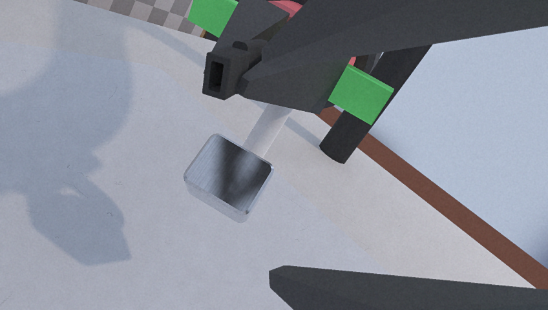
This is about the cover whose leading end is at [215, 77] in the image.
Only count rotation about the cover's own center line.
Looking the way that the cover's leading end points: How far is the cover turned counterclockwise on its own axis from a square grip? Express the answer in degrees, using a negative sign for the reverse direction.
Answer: -13.6
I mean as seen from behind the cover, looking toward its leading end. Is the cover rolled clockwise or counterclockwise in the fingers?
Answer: clockwise
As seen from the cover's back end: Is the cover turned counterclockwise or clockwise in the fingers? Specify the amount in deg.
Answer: clockwise, 13.6°
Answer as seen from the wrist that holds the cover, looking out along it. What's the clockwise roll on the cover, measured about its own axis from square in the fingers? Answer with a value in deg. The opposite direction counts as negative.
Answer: 13.6
